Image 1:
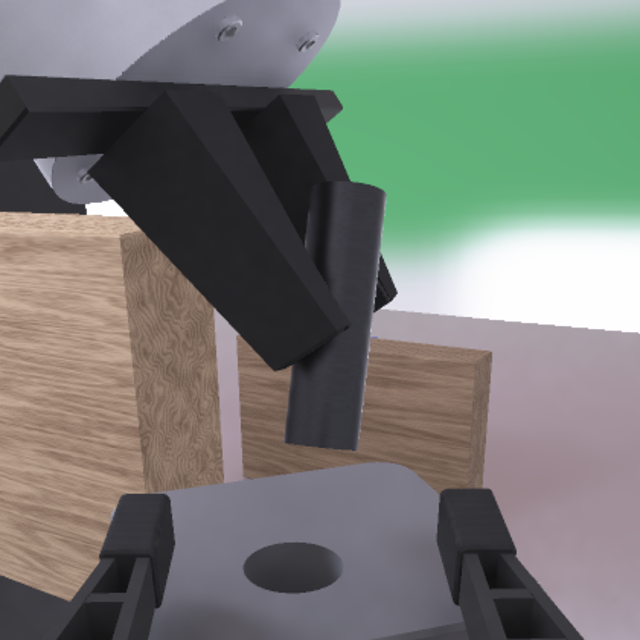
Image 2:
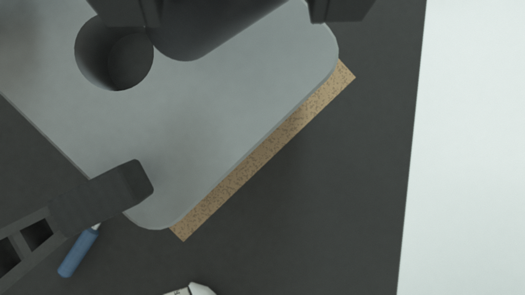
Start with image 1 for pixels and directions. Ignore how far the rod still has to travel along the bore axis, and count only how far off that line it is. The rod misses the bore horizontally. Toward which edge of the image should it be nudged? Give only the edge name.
left

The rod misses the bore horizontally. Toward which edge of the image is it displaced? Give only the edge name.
right

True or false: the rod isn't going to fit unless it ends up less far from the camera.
True

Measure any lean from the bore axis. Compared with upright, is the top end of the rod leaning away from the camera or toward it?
away

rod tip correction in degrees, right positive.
7

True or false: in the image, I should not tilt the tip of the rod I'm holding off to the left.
True
